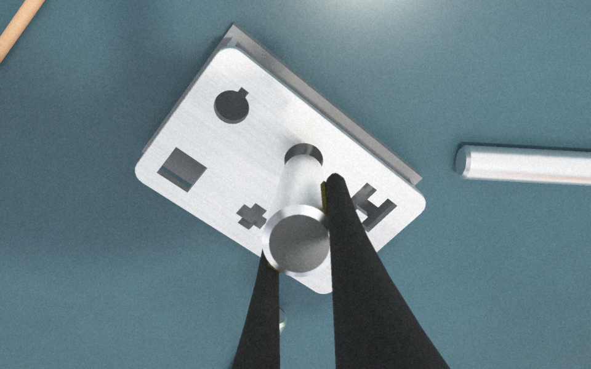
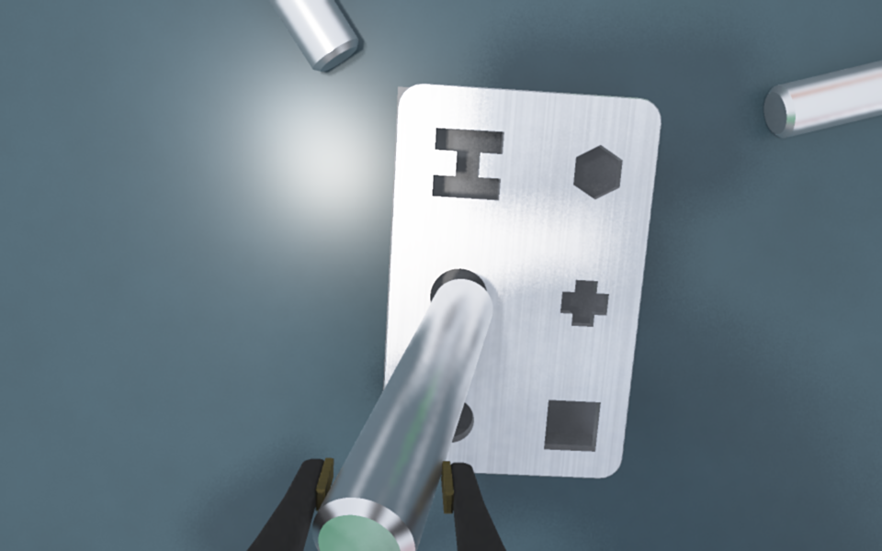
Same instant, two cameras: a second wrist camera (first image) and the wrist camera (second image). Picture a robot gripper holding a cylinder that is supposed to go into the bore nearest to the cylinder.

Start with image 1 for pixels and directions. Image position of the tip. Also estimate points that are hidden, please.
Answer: (302, 173)

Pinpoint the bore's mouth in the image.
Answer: (303, 160)

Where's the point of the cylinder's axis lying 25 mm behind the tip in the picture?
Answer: (302, 183)

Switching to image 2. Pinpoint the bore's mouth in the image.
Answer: (458, 296)

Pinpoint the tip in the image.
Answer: (464, 304)

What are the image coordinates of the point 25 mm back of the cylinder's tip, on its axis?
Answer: (448, 340)

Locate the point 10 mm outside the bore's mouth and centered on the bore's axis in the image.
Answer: (460, 303)

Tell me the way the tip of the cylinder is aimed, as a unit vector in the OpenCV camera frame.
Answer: [0.21, -0.37, 0.91]

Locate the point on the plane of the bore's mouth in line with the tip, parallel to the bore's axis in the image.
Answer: (461, 296)

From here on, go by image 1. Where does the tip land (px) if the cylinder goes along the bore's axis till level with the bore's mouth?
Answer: (302, 162)

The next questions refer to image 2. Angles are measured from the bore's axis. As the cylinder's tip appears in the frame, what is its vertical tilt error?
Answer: Tip tilted up

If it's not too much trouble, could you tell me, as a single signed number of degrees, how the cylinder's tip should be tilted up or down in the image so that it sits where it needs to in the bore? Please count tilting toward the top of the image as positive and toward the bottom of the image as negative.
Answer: -12°

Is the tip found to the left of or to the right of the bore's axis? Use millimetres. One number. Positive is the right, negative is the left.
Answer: +1.0

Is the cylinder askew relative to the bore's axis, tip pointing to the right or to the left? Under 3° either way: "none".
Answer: Right

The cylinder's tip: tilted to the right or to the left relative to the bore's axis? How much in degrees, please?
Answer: Right, 14°
